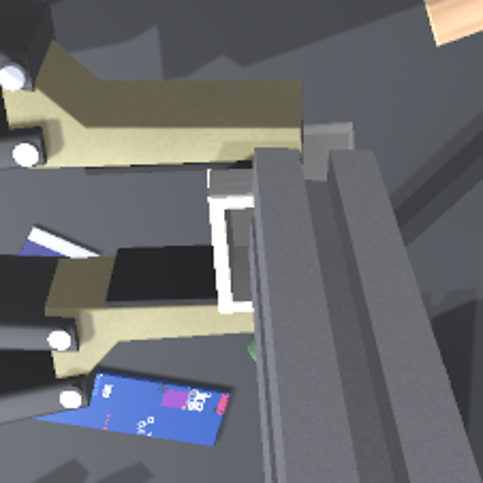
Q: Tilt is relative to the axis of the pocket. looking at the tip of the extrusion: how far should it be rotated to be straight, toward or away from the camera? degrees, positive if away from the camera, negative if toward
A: -8°
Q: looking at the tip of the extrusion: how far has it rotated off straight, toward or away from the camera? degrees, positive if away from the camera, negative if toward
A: +8°
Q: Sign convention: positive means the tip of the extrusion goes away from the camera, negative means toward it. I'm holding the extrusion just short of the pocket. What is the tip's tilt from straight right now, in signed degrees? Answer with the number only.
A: 8
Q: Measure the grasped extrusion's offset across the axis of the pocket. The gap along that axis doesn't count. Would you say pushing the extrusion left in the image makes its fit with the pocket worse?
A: No
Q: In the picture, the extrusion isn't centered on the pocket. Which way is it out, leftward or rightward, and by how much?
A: Rightward, 5.1 mm
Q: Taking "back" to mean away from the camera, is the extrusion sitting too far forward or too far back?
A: too far forward
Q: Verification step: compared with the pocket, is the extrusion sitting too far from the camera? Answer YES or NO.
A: NO
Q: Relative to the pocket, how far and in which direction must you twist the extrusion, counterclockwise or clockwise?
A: Twist it 6° counterclockwise.
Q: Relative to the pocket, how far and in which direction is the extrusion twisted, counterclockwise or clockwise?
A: It's twisted 6° clockwise.
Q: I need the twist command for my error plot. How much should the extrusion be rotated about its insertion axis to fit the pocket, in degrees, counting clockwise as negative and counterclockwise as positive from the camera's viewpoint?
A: 6°
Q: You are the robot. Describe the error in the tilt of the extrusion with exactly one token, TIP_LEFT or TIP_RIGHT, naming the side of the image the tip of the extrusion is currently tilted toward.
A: TIP_LEFT
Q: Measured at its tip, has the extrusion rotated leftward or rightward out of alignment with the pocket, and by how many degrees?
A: Leftward, 3°
